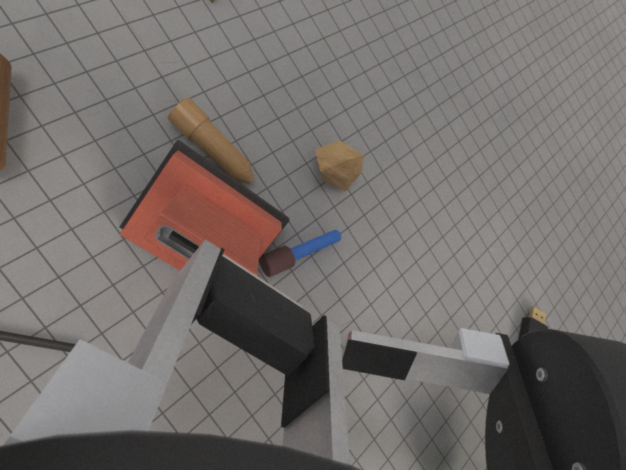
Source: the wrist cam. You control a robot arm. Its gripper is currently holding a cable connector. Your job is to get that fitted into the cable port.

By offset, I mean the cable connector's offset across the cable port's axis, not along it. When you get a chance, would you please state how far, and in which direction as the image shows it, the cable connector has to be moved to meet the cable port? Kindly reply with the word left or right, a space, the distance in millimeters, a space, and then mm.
left 20 mm
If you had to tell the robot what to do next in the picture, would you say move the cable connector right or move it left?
I'd say move it left.
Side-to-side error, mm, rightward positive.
20 mm
